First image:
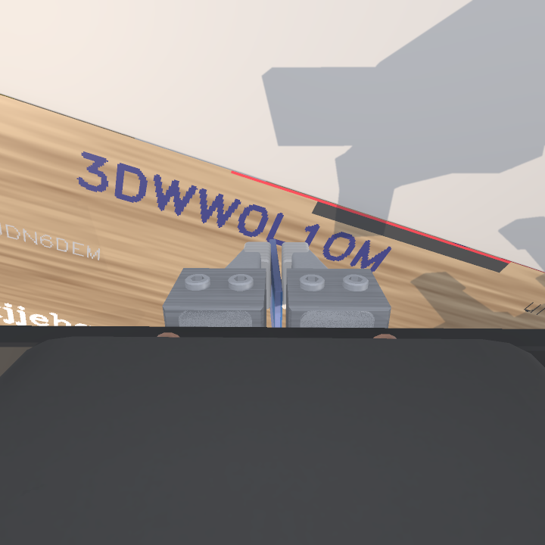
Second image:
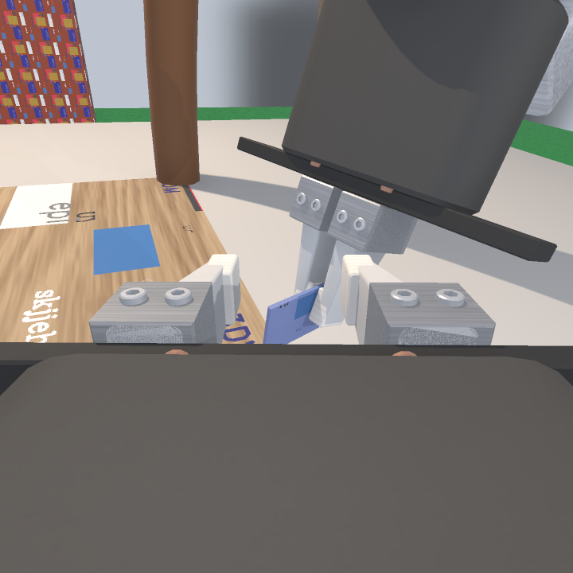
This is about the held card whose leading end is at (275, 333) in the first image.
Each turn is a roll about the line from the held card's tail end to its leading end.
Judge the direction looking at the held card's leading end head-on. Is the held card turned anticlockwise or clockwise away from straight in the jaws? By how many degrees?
Clockwise, 5°
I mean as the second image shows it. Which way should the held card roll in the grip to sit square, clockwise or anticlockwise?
Anticlockwise
